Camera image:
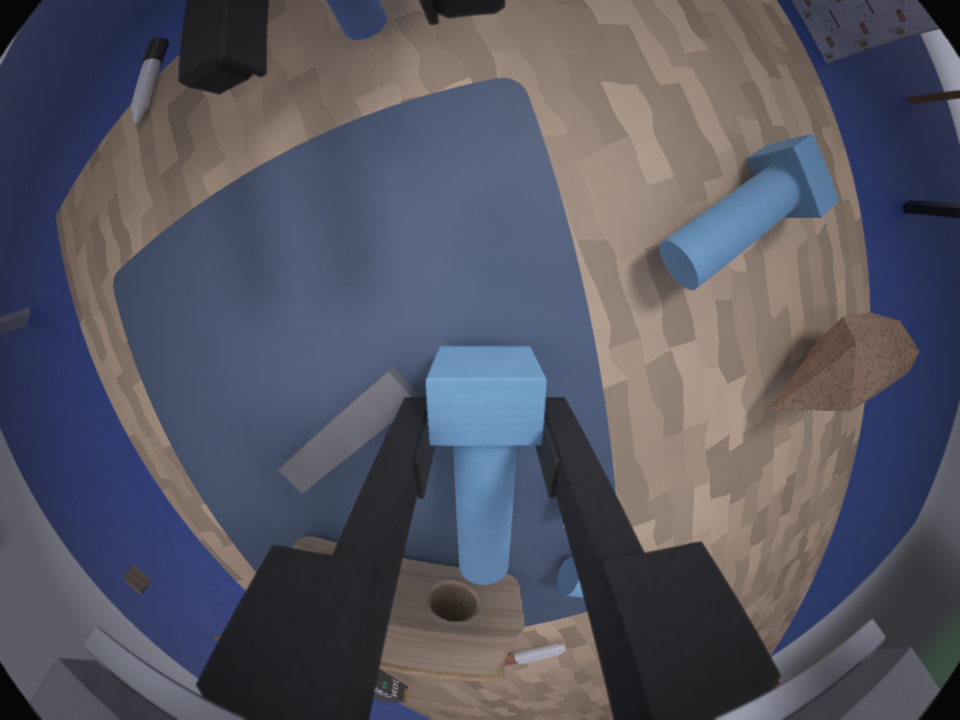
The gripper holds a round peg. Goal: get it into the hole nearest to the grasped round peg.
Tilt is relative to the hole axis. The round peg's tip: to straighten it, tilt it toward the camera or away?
Toward, by 4°.

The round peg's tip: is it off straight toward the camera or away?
Away, by 4°.

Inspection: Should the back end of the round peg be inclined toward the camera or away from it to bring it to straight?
The back end should be inclined 4° away from the camera.

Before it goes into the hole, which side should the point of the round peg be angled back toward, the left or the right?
It should be angled back toward the left.

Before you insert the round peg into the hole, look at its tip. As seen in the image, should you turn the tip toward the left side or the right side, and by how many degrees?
The left side, 11 degrees

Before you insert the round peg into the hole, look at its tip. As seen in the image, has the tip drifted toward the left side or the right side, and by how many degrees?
The right side, 11 degrees

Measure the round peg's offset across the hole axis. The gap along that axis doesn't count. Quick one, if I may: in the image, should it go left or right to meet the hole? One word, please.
left

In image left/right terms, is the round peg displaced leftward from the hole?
No
